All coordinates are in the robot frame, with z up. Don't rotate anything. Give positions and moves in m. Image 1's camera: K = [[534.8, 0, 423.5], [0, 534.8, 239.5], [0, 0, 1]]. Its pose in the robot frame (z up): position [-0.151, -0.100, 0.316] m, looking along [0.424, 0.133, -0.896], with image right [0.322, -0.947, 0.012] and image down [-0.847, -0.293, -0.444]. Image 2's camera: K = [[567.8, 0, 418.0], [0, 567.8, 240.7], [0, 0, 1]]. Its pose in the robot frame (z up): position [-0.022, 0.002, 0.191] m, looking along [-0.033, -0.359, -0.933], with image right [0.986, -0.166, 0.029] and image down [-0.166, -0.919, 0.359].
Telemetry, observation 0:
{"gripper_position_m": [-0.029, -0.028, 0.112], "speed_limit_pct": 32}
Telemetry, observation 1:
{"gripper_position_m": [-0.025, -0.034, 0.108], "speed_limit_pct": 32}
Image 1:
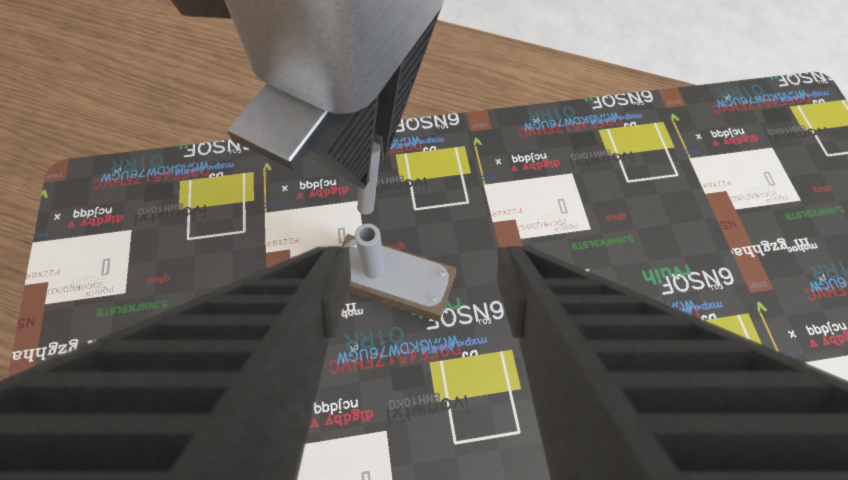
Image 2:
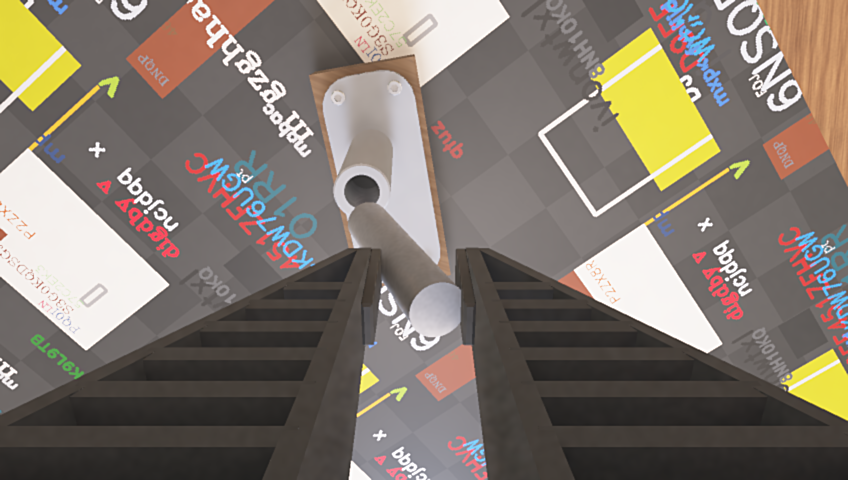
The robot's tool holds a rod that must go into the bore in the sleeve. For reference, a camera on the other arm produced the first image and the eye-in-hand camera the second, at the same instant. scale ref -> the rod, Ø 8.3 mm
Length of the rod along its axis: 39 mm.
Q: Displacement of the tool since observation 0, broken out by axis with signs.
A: [0.004, -0.006, -0.004]
